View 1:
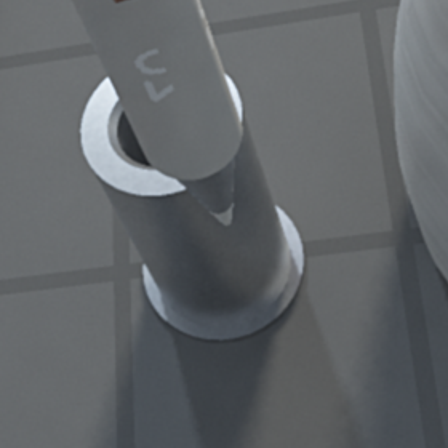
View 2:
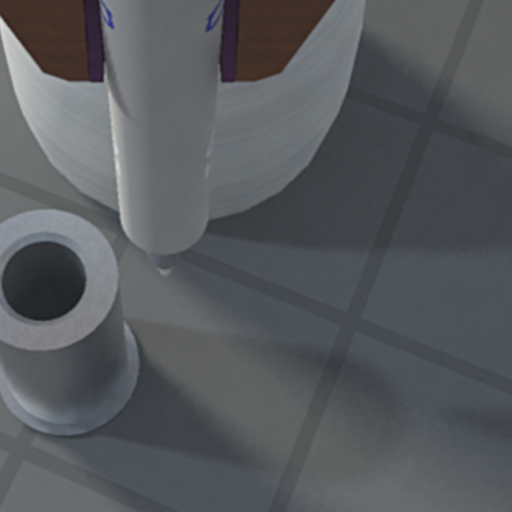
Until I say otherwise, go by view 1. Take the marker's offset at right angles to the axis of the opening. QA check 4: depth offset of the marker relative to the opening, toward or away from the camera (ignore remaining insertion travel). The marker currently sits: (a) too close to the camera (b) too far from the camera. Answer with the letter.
a
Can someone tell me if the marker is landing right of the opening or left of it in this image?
It's landing right of it.
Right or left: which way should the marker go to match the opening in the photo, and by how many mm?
Left, 3.0 mm
